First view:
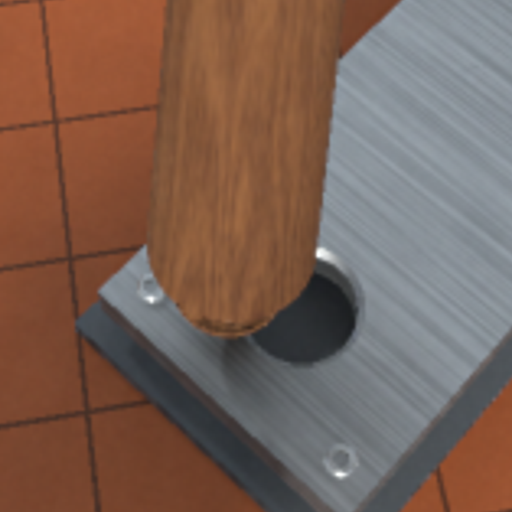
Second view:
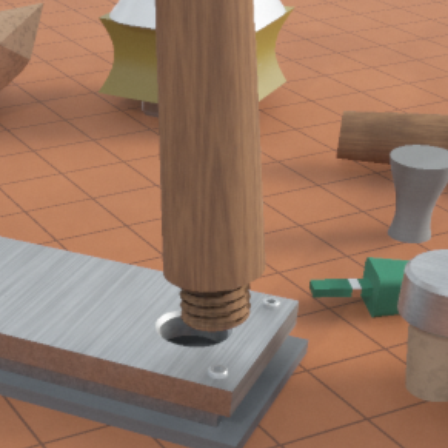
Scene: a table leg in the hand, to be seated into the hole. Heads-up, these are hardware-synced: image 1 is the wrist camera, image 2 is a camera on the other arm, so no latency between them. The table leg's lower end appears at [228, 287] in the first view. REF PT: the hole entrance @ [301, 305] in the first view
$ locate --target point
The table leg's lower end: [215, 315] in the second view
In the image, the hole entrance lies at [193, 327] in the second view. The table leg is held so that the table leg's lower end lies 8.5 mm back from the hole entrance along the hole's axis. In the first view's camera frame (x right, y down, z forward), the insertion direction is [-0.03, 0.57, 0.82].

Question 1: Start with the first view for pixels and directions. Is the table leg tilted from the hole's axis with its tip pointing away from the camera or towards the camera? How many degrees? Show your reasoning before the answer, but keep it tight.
If it were straight, the table leg would be seen about 22° from end-on
It's seen about 28° from end-on
Its top leans 28 - 22 = 6° away from the camera, so its tip points towards the camera
=> Towards, 6 degrees

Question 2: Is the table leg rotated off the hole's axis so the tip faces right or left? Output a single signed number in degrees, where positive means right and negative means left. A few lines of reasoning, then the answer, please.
Tip at [228, 287]
50 mm back along its center line: [248, 74]
If it were straight, that would be at [228, 110]
The difference has a component of 17.5 px right
At about 8.96 px/mm, that's 17.5 / 8.96 = 2.0 mm
Its top leans asin(2.0 / 50) = 2° that way, so its tip points left
=> -2

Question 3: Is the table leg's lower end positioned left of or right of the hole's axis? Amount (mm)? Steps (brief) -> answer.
Tip at [228, 287], hole at [301, 305]
Gap along the axis ≈ 8.5 mm
Pushed straight in, it lands at [228, 310]
Its miss has a component of 72.8 px left
Scale that way ≈ 7.03 px/mm
Offset = 72.8 / 7.03 = 10.4 mm
=> Left, 10.4 mm

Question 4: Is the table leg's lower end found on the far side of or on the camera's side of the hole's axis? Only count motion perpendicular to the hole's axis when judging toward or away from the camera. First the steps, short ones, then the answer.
The first view: tip at [228, 287], hole at [301, 305]
The second view: tip at [215, 315], hole at [193, 327]
Let g be the gap along the axis, d the offset away from the first view's camera, and s the offset to the right in the first view
s ≈ -10.3 mm
In the first view it looks 1.3 mm out along the axis: 0.37 g + 0.93 d + 0.06 s = 1.3
In the second view it looks 2.9 mm out along the axis: 0.88 g - 0.16 d + 0.46 s = 2.9
Solving: g = 8.4 mm, d = -1.3 mm
=> Camera's side
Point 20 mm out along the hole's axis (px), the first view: [307, 247]
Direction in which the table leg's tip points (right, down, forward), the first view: [-0.07, 0.65, 0.76]
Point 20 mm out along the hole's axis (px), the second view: [199, 249]
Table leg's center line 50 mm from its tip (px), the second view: [207, 91]
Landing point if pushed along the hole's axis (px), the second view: [213, 348]
